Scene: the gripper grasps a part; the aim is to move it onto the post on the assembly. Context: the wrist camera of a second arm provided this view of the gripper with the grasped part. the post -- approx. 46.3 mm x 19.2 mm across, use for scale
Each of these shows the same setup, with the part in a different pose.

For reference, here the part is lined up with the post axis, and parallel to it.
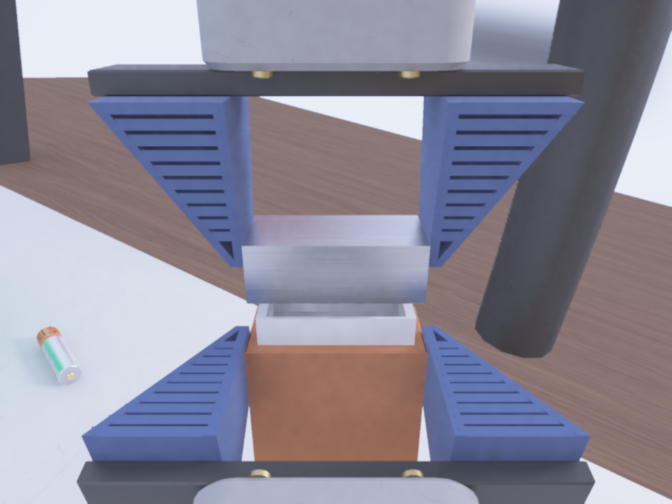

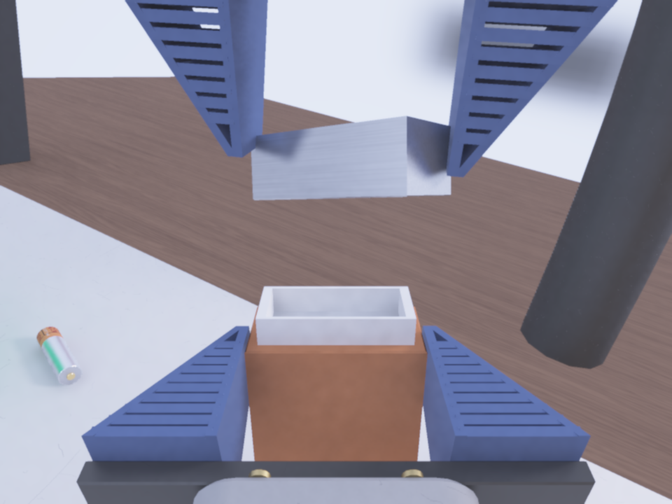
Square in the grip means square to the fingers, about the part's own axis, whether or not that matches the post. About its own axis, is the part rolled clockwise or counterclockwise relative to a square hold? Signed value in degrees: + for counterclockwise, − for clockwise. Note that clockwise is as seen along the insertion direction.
-30
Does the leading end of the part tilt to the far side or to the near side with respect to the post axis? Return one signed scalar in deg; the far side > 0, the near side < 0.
-19
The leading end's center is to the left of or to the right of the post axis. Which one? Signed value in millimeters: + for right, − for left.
3.2
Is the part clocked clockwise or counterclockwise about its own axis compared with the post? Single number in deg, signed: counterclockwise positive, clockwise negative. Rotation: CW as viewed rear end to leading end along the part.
-37
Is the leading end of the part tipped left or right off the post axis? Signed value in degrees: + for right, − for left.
1
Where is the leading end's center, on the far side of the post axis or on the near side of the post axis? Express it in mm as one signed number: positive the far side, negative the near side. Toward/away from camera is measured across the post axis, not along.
-2.1
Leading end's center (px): (347, 198)
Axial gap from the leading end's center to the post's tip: 34.0 mm

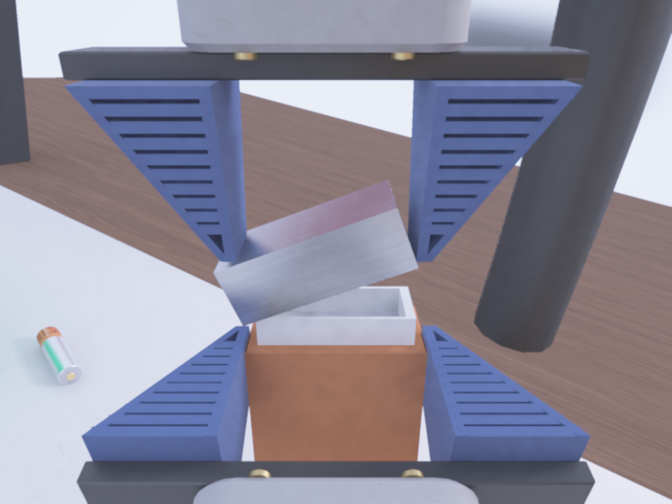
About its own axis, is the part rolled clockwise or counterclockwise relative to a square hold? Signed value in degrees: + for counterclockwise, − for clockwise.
0
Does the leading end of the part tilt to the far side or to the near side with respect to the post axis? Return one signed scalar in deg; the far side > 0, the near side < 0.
1
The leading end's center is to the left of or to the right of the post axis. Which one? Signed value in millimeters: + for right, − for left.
-2.0
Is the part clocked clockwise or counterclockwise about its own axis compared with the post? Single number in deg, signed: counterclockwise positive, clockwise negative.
0
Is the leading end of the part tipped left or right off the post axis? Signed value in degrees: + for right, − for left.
21
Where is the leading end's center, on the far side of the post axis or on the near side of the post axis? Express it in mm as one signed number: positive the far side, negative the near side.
-5.5
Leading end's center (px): (328, 277)
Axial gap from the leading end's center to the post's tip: 11.2 mm

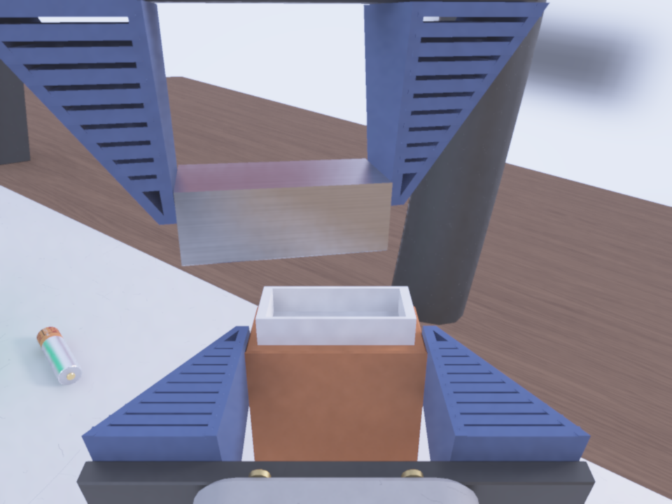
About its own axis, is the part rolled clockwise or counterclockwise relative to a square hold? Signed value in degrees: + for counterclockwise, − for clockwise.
0
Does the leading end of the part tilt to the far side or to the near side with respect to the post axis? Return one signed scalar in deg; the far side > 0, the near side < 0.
0
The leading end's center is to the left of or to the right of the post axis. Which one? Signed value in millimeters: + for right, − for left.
-14.6
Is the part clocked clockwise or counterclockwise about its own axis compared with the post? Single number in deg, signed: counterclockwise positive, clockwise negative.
13
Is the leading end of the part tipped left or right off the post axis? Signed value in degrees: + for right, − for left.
-2
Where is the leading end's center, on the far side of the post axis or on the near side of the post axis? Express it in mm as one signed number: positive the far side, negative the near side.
-11.3
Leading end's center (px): (282, 239)
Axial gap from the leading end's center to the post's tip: 25.9 mm

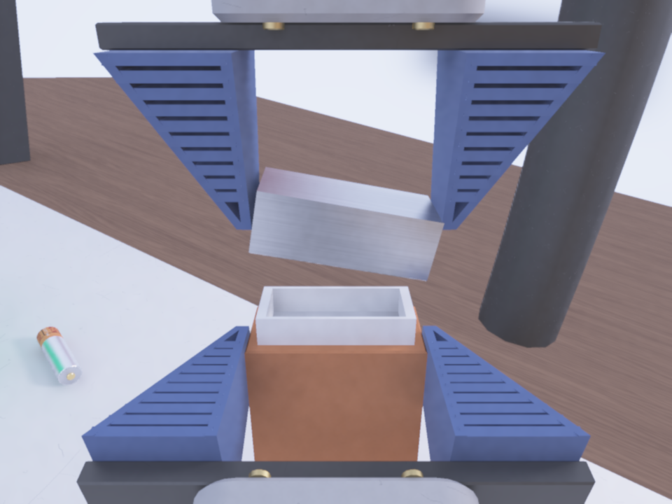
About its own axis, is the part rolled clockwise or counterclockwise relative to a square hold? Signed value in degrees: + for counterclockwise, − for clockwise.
2
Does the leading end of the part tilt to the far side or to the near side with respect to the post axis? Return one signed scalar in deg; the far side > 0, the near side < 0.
0
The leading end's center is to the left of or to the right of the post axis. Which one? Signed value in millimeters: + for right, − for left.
0.6
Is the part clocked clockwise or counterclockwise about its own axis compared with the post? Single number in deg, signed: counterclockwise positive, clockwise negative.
2
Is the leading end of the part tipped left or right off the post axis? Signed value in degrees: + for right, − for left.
-11
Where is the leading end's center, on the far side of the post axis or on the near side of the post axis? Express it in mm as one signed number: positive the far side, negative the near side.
2.3
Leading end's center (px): (338, 250)
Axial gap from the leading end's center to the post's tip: 16.3 mm

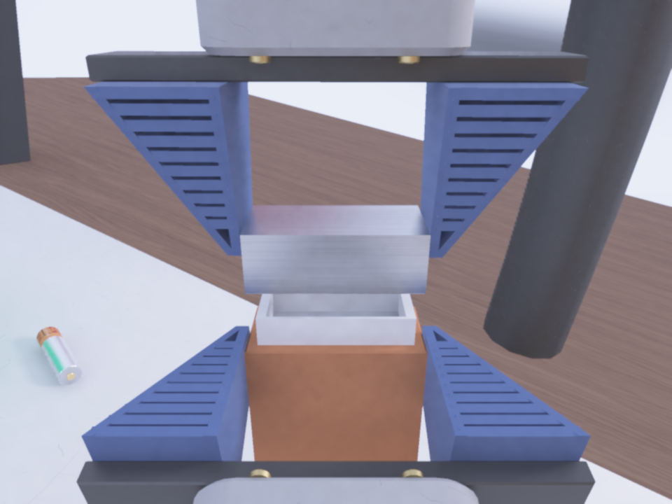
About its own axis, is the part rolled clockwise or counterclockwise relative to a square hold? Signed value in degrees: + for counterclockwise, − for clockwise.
1
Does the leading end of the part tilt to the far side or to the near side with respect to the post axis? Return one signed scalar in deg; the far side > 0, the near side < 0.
0
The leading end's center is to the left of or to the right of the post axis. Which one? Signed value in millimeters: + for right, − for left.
-0.2
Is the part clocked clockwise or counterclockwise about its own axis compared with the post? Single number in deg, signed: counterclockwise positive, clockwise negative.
0
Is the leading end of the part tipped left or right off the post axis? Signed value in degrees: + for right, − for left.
0
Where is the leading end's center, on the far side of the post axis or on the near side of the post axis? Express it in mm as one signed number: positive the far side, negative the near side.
-0.1
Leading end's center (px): (335, 275)
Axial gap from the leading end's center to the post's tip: 9.2 mm
